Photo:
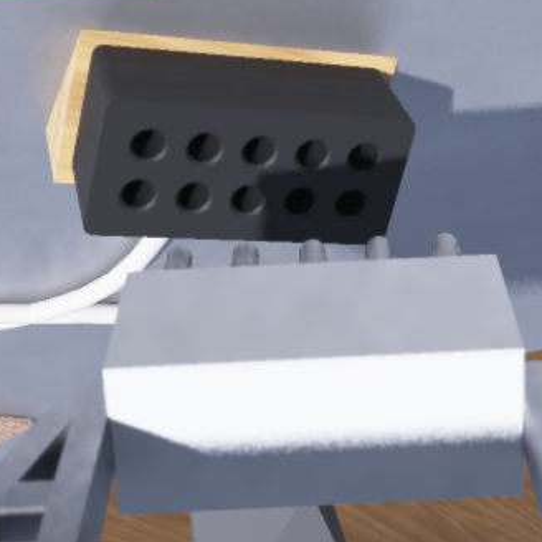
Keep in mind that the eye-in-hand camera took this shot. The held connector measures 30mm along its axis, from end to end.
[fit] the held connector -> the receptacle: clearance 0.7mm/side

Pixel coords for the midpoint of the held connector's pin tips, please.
[313, 280]
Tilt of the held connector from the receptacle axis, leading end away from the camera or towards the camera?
away
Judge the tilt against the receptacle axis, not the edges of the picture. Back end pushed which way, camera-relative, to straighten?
Away from the camera.
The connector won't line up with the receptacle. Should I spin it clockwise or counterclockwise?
Spin it 14.8° clockwise.
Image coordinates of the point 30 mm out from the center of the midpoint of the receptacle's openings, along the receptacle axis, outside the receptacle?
[309, 308]
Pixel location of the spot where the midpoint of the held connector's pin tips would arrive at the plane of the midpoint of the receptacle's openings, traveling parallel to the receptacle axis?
[258, 154]
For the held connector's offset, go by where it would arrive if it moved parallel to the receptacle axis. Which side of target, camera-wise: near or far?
Near.
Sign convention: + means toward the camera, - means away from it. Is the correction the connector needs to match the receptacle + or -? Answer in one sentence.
The correction is -.
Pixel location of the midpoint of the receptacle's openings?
[253, 176]
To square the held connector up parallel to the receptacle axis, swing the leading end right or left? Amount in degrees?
left, 11.3°
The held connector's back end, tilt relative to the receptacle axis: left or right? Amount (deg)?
left, 11.3°
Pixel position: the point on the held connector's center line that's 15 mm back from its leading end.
[315, 351]
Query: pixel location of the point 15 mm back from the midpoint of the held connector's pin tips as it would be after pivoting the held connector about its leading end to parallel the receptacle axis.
[349, 363]
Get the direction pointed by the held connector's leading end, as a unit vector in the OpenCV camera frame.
[-0.02, -0.29, 0.96]
